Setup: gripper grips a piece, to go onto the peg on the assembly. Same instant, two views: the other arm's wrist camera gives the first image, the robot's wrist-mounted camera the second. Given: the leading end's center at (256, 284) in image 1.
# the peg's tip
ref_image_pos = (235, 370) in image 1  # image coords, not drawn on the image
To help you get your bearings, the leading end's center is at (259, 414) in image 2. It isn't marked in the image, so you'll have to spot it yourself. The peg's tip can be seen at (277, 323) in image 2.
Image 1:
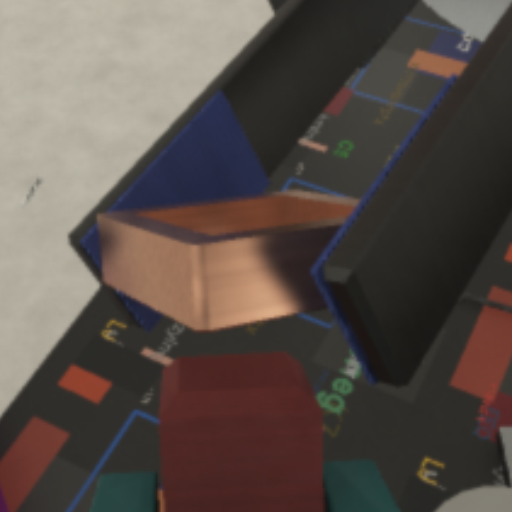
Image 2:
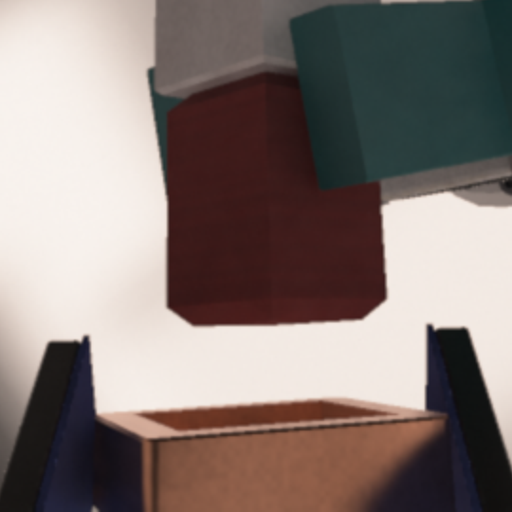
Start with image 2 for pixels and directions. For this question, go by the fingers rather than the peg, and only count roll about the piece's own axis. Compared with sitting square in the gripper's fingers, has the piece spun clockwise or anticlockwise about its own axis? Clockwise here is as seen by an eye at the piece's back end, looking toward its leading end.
clockwise
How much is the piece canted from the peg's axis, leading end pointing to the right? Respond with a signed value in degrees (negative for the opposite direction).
0
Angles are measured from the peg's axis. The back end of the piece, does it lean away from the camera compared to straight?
Yes
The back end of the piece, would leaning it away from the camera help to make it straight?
No
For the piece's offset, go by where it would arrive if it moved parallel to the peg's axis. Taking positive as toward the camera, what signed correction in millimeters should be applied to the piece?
-6 mm
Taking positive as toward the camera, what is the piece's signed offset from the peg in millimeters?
+6 mm
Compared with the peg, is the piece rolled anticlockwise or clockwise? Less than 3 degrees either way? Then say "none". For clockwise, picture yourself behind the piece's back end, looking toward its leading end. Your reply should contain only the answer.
anticlockwise
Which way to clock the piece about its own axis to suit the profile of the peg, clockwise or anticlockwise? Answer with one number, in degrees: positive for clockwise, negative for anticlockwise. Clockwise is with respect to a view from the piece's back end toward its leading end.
+24
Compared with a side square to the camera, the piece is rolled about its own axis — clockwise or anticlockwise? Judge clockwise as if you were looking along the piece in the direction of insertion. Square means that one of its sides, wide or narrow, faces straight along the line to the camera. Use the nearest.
clockwise
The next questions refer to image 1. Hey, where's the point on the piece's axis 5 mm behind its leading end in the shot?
(254, 241)
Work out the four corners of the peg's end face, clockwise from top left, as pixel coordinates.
(178, 356), (285, 351), (299, 385), (177, 392)
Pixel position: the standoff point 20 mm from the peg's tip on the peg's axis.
(228, 186)
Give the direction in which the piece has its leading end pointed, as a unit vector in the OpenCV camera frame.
[0.06, 0.97, 0.25]
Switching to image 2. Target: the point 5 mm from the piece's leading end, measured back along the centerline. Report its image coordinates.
(260, 471)
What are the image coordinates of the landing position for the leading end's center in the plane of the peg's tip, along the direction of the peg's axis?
(257, 322)
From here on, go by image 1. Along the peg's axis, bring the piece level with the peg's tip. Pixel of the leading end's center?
(258, 354)
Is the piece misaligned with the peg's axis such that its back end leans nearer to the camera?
yes
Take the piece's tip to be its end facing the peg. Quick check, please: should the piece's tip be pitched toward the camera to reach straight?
Yes
